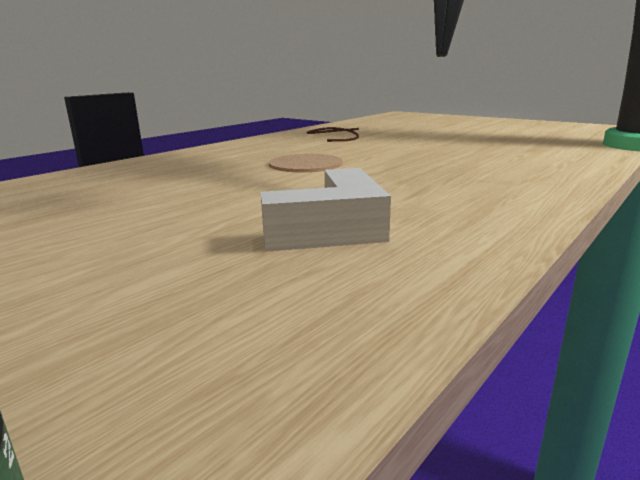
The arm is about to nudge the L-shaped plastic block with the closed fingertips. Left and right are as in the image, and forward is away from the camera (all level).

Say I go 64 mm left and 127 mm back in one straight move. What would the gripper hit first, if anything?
Nothing
